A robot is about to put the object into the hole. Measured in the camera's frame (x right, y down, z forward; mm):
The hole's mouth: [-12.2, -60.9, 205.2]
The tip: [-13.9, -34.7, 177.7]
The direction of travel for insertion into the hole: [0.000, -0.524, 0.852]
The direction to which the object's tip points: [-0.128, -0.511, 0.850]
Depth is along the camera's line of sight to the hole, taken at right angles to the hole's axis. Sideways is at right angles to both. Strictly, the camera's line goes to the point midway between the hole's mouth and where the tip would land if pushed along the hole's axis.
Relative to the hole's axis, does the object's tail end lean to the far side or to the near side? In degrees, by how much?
near side, 2°

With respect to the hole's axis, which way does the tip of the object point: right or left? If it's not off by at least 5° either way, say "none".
left

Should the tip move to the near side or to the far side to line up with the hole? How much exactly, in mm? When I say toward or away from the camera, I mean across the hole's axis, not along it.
near side, 8.1 mm
